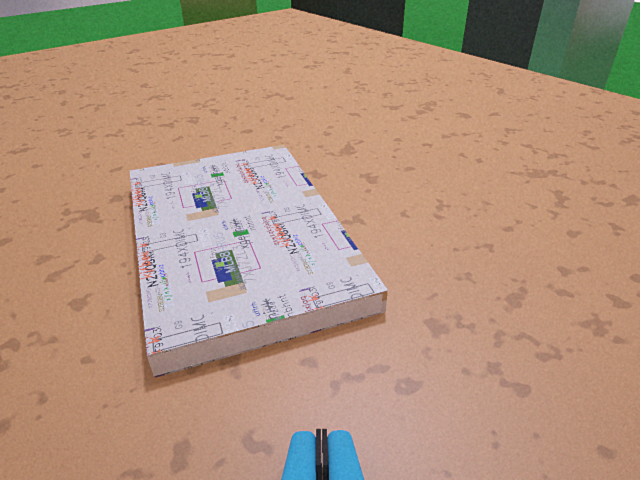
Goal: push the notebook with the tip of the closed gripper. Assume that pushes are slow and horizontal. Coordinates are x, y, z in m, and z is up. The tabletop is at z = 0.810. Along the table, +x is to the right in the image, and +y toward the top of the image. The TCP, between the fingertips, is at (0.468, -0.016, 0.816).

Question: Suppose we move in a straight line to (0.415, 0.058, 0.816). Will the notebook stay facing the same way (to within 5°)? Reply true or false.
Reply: false

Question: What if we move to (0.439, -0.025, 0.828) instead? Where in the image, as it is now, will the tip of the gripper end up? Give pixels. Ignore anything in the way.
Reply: (203, 457)
